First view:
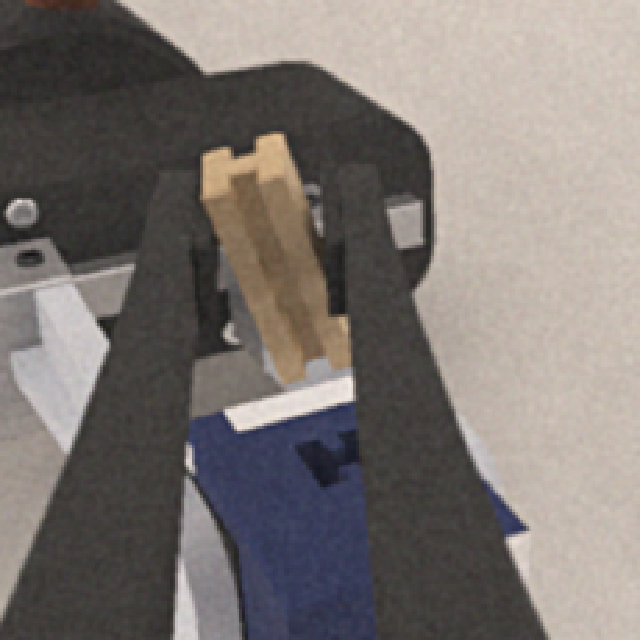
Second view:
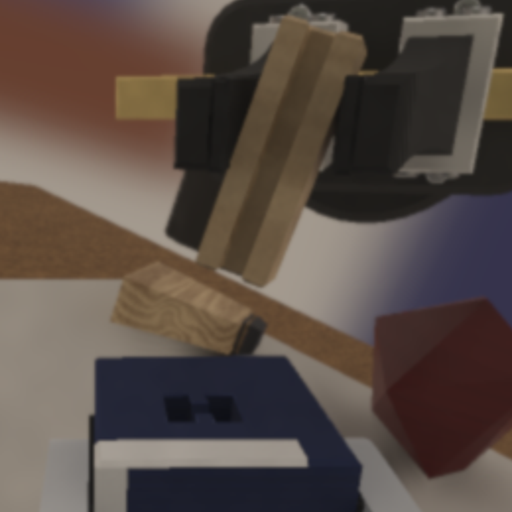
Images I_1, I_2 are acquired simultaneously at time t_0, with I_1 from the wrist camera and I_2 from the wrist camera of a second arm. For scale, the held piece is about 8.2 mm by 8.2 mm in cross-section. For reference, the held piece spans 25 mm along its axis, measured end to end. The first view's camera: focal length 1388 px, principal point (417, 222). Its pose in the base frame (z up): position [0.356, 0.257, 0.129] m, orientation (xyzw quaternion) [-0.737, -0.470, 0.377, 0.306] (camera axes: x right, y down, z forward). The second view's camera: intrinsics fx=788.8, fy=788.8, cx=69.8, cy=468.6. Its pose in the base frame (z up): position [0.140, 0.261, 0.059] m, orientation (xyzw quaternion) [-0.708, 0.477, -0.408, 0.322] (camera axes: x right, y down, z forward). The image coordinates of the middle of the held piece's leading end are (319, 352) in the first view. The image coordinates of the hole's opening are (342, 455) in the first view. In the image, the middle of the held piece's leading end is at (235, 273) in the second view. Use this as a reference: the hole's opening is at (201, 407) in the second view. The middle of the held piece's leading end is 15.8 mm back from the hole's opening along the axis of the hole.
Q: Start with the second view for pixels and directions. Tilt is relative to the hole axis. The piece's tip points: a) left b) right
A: a
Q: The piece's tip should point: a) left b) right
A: b
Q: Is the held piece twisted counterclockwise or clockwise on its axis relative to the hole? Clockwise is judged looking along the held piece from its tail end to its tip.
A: clockwise
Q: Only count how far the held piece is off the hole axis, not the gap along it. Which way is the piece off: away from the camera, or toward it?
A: away
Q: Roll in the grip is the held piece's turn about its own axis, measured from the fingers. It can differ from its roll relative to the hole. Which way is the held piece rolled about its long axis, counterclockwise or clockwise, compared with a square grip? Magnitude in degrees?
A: counterclockwise, 1°
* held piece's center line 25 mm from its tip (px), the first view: (242, 164)
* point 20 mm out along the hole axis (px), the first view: (338, 304)
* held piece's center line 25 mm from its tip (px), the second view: (326, 34)
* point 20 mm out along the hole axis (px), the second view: (211, 238)
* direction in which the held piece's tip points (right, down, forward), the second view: [-0.28, 0.86, 0.43]
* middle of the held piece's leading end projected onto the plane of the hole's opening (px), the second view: (225, 401)
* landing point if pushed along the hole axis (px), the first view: (323, 471)
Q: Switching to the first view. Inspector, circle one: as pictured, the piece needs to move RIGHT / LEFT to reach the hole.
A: Right
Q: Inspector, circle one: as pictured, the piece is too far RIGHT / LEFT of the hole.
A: Left
